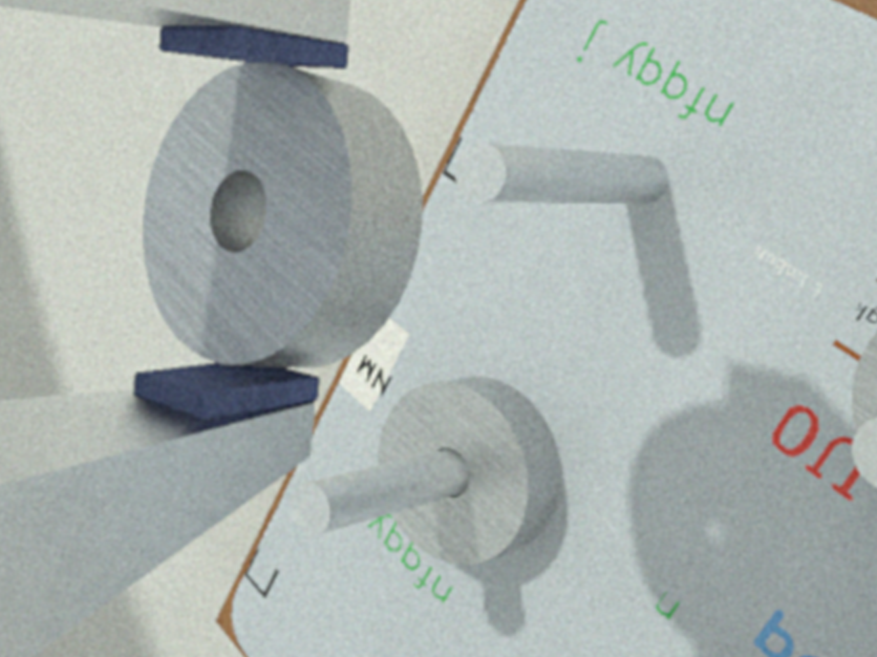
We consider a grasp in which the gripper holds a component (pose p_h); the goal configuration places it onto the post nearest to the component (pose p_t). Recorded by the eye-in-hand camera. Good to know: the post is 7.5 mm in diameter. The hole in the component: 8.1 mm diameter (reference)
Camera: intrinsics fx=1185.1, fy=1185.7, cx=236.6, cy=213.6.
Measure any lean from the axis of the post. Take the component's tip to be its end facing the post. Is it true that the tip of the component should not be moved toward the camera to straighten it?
Yes
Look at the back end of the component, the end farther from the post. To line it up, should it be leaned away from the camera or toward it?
Toward it
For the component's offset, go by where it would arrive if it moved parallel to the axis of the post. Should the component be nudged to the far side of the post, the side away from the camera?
Yes
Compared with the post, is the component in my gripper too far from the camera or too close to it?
It's too close to the camera.
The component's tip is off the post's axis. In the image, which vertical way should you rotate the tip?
Up
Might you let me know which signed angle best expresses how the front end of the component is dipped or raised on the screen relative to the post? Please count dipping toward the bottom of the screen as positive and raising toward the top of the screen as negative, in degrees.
+7°
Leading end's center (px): [310, 223]
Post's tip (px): [480, 172]
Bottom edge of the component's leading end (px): [295, 367]
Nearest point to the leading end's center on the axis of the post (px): [285, 164]
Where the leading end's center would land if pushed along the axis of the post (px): [504, 221]
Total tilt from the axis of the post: 7 deg
